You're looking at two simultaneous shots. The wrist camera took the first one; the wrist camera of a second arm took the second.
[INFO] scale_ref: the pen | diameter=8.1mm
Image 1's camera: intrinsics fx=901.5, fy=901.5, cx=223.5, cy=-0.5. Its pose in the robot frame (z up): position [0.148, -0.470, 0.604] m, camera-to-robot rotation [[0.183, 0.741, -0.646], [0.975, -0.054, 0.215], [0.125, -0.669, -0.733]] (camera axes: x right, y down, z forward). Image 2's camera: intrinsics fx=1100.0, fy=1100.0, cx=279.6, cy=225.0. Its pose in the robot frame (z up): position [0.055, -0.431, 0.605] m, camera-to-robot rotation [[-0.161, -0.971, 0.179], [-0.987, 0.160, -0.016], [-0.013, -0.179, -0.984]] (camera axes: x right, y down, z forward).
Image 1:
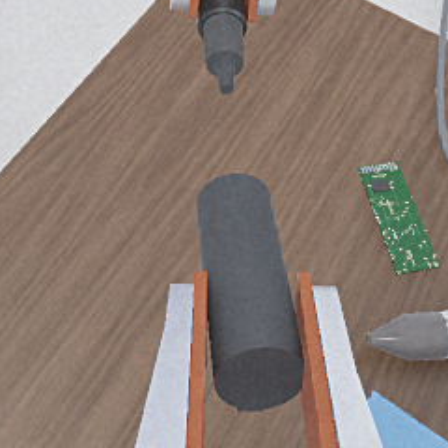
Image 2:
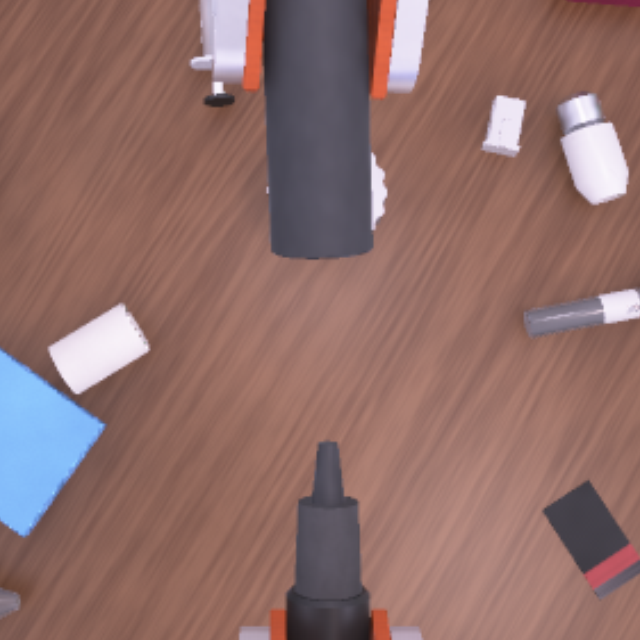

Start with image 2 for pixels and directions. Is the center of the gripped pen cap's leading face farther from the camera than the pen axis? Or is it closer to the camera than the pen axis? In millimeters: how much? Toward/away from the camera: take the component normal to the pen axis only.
farther, 3 mm

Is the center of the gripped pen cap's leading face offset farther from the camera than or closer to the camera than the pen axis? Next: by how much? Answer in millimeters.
farther, 3 mm

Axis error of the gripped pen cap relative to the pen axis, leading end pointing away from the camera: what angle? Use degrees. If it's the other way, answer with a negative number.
9

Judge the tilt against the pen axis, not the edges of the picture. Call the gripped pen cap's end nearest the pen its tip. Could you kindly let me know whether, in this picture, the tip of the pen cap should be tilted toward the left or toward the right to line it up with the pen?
The tip should be tilted toward the left.

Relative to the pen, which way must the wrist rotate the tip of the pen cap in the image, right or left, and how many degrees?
Left, 2 degrees

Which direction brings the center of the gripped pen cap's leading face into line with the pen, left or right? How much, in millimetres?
right, 1 mm

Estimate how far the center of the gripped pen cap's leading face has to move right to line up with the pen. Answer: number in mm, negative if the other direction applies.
1

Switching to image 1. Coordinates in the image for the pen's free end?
(226, 89)

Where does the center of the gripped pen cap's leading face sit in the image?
(233, 201)

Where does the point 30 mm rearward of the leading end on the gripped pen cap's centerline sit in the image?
(256, 349)

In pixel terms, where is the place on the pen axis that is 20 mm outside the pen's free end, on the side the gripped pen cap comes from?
(231, 173)

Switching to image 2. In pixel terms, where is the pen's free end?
(328, 442)

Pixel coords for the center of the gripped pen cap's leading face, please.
(322, 250)

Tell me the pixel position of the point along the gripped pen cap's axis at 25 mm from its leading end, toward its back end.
(315, 45)

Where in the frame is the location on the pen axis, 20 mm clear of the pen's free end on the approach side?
(327, 276)

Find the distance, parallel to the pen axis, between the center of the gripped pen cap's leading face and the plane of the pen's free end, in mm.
23 mm

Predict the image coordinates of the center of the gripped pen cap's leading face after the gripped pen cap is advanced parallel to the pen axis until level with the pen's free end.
(322, 437)

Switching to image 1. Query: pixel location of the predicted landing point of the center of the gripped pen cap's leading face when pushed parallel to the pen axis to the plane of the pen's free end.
(227, 103)
